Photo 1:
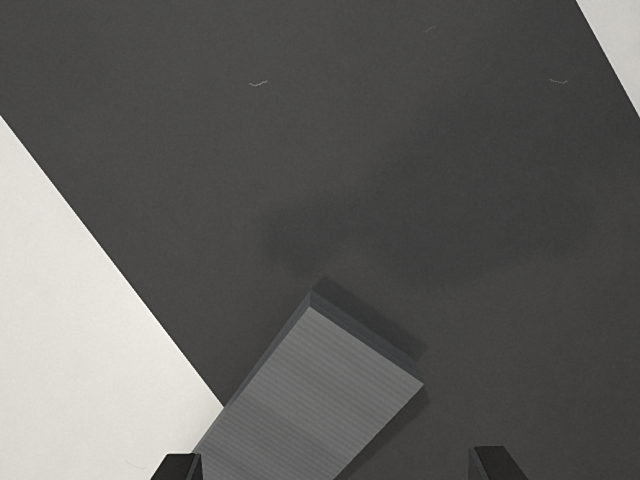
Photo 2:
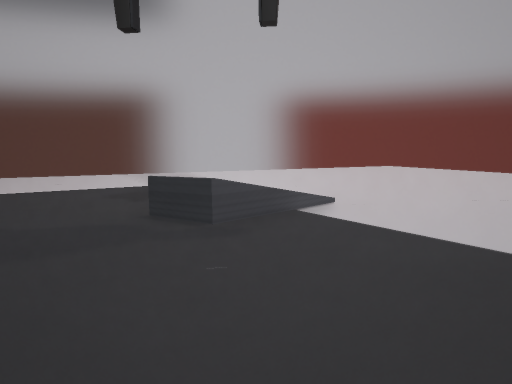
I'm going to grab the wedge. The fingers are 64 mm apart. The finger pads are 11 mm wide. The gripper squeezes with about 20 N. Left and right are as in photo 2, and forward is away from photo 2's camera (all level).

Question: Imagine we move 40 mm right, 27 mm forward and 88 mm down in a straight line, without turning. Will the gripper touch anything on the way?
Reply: Yes.
